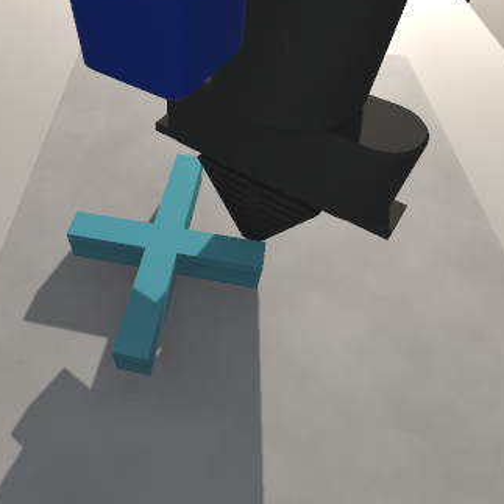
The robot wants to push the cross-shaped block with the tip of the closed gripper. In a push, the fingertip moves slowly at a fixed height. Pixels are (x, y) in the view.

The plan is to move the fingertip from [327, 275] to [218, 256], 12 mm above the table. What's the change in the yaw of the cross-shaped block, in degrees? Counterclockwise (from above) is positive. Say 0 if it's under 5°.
0
